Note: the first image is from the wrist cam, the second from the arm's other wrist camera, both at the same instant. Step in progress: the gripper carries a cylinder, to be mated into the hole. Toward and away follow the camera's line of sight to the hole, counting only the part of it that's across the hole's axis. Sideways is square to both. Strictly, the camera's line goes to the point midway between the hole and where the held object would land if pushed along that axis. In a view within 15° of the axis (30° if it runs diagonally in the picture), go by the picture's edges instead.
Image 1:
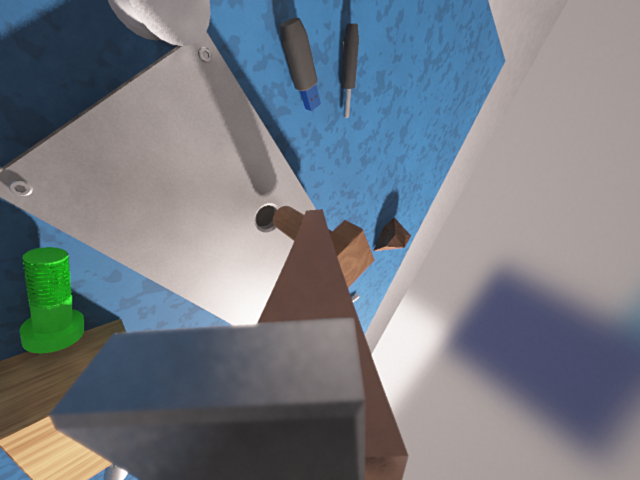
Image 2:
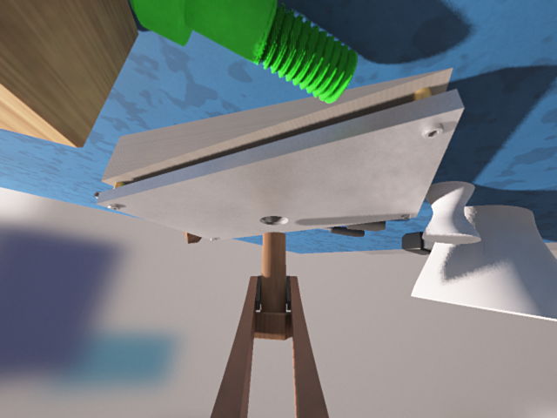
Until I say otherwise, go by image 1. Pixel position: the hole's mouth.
[268, 218]
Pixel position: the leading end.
[284, 218]
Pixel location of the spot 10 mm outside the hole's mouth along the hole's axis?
[277, 224]
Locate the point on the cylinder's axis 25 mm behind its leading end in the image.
[311, 235]
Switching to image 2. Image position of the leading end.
[274, 235]
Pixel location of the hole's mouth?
[273, 220]
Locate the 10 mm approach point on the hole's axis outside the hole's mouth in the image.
[273, 237]
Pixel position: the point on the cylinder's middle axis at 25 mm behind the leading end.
[273, 277]
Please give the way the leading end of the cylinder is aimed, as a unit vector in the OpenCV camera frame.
[0.01, -0.92, 0.38]
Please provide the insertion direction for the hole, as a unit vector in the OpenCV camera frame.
[0.00, -0.93, 0.36]
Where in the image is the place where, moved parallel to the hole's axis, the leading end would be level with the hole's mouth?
[274, 223]
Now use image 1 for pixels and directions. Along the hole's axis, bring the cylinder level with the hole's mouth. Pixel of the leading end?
[277, 213]
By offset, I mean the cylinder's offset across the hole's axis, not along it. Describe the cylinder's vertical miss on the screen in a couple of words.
Too far up
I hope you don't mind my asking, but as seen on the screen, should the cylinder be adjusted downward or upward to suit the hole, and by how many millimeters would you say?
Downward, 5 mm
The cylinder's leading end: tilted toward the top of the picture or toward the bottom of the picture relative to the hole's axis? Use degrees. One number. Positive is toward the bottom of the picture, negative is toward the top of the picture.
-1
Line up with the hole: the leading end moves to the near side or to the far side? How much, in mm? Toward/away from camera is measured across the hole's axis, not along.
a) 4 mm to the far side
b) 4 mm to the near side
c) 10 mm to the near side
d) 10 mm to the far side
b
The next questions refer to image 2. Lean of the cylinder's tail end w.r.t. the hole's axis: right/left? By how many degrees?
0°
